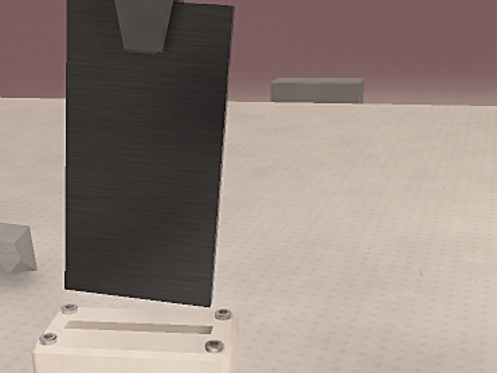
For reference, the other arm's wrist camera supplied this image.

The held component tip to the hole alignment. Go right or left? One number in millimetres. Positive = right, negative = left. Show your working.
Tip at (138, 295), hole at (137, 327)
Gap along the axis ≈ 11.7 mm
Pushed straight in, it lands at (140, 325)
Its miss has a component of 2.3 px right
Scale that way ≈ 2.83 px/mm
Offset = 2.3 / 2.83 = 0.8 mm
So: -0.8
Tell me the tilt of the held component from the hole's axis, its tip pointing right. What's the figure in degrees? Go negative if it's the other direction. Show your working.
Tip at (138, 295)
50 mm back along its center line: (143, 156)
If it were straight, that would be at (128, 156)
The difference has a component of 15.7 px right
At about 3.06 px/mm, that's 15.7 / 3.06 = 5.1 mm
Its rear end leans asin(5.1 / 50) = 6° that way, so its tip points left
So: -6
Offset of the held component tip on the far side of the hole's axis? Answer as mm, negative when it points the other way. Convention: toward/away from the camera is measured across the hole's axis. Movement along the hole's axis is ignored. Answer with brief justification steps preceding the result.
Tip at (138, 295), hole at (137, 327)
Gap along the axis ≈ 11.7 mm
Pushed straight in, it lands at (140, 325)
Its miss has a component of 1.2 px away from the camera
Scale that way ≈ 1.25 px/mm
Offset = 1.2 / 1.25 = 1.0 mm
So: 1.0
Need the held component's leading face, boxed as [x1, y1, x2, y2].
[64, 284, 212, 307]
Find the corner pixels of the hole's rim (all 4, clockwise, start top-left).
(69, 320), (213, 325), (210, 334), (63, 328)
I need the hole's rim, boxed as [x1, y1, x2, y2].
[63, 320, 213, 334]
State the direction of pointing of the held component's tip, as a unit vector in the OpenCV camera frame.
[-0.05, 0.94, 0.34]
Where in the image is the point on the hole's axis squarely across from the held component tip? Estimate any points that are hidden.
(135, 297)
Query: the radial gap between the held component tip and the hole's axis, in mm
1.3 mm
